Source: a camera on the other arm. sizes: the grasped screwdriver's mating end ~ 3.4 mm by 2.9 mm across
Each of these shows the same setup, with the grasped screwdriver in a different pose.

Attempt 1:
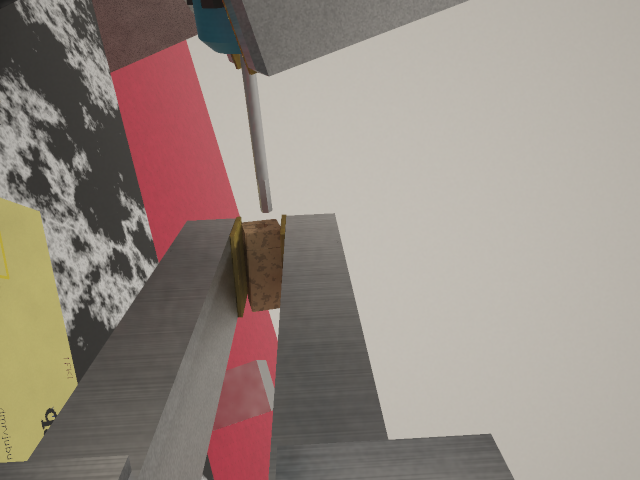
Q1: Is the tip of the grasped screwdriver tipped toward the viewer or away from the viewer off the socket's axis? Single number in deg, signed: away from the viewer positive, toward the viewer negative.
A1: +10

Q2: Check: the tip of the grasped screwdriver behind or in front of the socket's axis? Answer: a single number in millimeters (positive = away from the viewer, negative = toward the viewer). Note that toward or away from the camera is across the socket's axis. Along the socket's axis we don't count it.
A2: +0.4

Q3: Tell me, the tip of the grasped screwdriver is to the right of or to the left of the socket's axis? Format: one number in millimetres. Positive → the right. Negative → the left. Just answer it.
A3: +1.8
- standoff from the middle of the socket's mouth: 4.0 mm

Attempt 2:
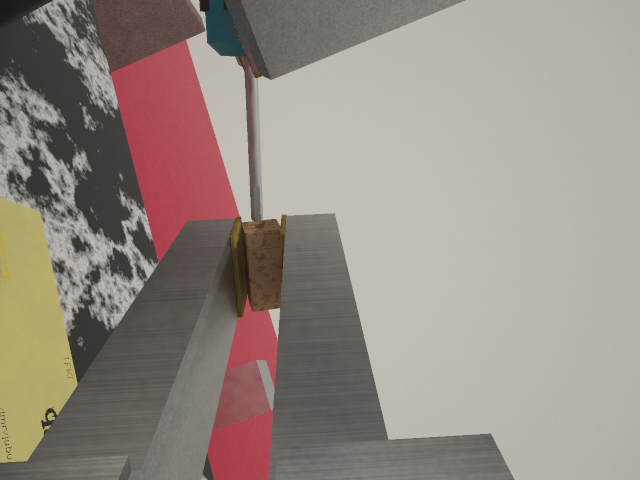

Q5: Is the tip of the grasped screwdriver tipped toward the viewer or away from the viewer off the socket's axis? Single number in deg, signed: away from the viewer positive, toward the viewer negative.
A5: 0

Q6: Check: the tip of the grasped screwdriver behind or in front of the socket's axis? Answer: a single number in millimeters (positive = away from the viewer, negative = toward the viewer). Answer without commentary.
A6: +2.0

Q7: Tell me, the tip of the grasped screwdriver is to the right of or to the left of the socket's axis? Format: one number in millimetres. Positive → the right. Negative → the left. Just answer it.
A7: -0.9
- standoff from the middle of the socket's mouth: 1.1 mm

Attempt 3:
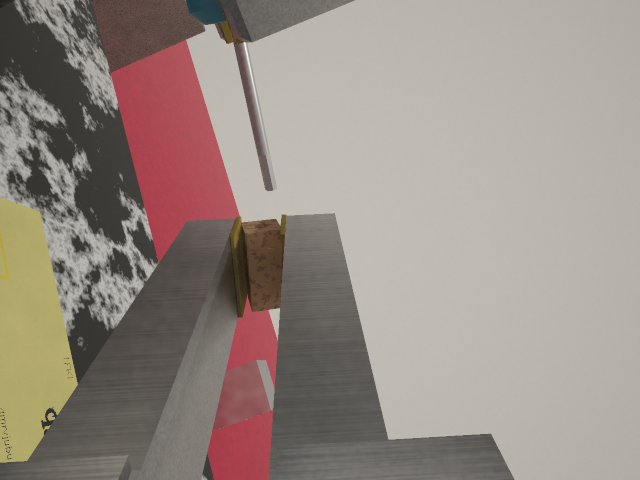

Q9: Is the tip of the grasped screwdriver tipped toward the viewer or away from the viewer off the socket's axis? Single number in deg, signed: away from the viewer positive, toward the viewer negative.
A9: +1

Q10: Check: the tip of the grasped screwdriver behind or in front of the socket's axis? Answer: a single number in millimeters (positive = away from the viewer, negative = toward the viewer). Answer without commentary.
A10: +1.2

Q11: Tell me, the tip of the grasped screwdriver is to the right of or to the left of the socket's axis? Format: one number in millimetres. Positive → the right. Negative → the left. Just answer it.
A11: +3.5
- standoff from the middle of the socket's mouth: 9.8 mm

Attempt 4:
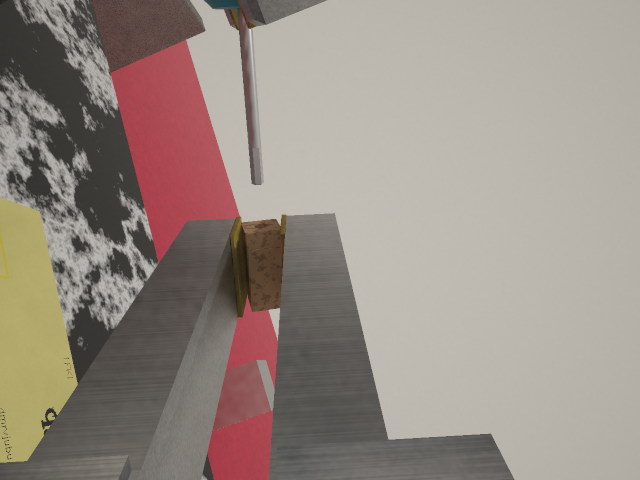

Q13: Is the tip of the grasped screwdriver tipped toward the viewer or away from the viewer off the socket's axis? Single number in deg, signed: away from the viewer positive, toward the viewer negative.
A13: 0

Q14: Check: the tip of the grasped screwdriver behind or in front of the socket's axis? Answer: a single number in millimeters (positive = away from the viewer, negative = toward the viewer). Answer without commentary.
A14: 0.0

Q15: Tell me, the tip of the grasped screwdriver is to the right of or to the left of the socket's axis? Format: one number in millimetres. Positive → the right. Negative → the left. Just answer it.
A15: 0.0
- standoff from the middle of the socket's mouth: 12.0 mm

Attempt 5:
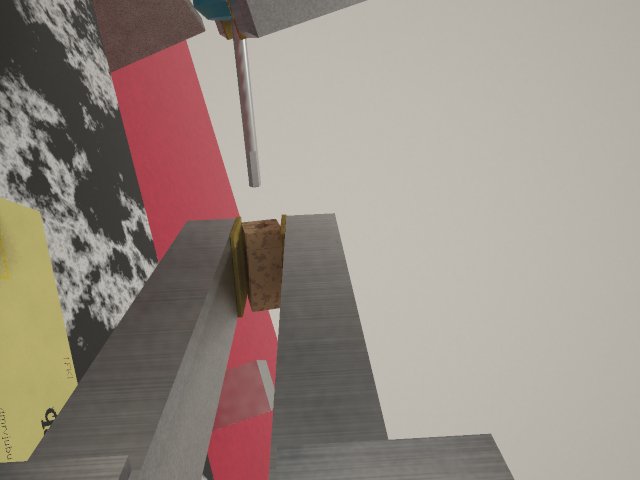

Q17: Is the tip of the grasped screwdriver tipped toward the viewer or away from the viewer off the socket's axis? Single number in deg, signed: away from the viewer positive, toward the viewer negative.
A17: -2

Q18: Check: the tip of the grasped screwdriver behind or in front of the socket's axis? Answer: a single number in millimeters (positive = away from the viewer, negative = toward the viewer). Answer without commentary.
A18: +4.9

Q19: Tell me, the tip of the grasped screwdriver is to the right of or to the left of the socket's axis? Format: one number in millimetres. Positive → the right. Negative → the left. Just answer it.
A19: -0.7
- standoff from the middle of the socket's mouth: 10.1 mm

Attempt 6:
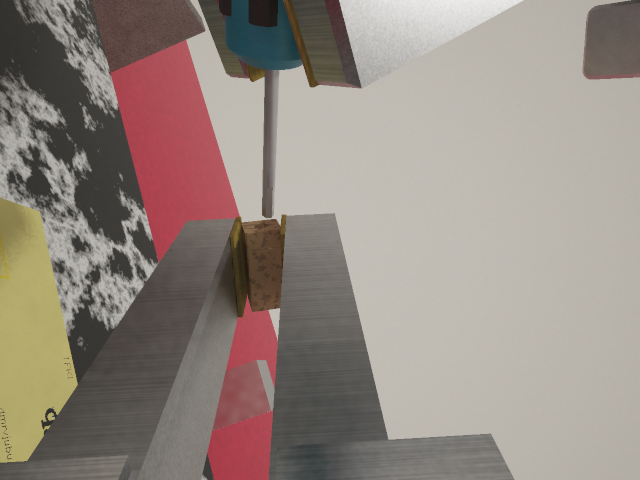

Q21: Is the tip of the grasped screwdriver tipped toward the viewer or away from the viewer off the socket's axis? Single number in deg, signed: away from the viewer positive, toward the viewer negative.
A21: +17

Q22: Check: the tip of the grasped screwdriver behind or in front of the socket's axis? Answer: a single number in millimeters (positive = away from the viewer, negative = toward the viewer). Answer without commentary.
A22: +0.3

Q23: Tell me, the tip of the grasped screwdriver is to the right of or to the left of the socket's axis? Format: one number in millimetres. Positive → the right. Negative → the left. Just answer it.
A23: +2.1
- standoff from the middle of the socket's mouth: 2.8 mm

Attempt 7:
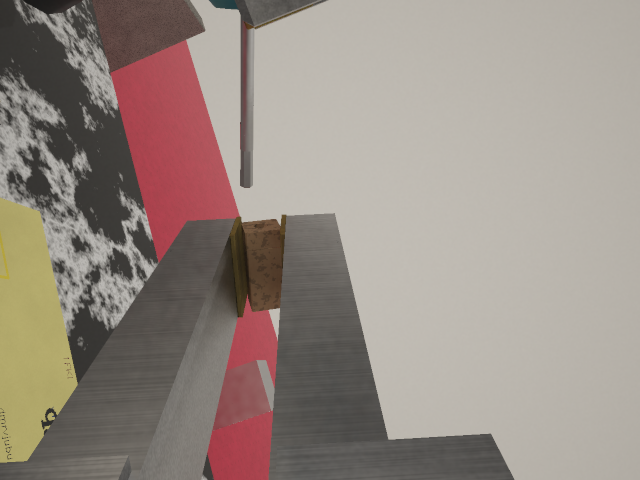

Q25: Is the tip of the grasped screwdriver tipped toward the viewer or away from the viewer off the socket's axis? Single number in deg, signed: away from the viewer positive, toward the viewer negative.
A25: +4

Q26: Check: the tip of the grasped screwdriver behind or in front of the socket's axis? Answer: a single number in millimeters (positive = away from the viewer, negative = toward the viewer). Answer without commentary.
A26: -0.7

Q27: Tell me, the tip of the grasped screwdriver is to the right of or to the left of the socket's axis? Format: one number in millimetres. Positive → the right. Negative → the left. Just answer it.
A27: -3.1
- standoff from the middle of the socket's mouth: 11.7 mm

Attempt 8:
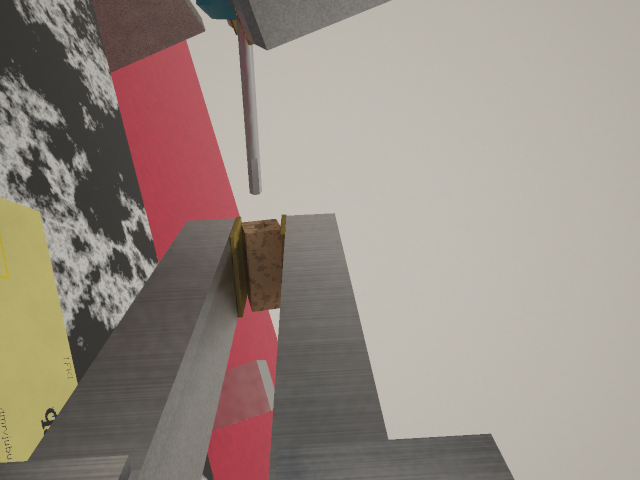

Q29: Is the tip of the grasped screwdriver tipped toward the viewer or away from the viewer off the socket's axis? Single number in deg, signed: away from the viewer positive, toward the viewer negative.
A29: +5

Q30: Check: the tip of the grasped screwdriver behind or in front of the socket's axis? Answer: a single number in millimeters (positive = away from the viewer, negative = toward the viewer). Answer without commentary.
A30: -1.6

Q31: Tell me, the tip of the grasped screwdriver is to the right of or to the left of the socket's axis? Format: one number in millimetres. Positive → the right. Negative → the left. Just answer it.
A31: -0.7
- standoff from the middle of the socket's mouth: 9.9 mm
